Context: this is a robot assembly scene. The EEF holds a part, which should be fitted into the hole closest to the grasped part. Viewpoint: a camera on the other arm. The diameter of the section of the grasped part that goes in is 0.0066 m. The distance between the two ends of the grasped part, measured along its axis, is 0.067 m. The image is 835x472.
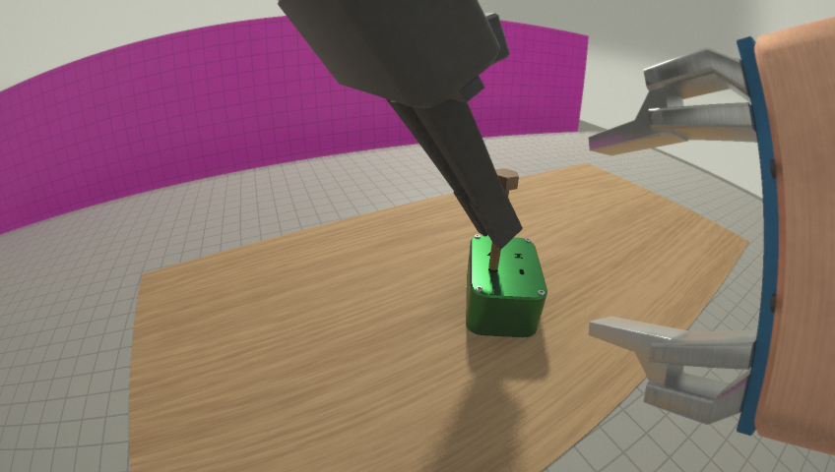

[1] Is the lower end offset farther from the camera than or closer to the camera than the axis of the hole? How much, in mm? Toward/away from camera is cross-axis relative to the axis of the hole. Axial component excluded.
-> 0.0 mm
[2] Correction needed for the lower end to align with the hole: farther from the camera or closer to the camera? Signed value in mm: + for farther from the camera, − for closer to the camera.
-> 0.0
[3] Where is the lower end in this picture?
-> (493, 267)
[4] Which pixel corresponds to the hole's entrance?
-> (493, 270)
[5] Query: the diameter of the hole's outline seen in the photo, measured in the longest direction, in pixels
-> 10
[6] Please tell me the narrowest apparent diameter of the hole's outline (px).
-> 6
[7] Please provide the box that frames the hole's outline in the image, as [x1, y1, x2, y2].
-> [488, 267, 498, 273]
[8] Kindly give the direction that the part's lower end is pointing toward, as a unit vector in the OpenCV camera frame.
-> [-0.01, 0.87, 0.50]
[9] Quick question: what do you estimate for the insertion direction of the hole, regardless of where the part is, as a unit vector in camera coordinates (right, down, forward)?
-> [-0.01, 0.87, 0.50]
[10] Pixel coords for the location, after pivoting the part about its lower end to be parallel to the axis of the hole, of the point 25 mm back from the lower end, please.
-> (498, 234)
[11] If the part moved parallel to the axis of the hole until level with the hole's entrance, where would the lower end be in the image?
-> (493, 270)
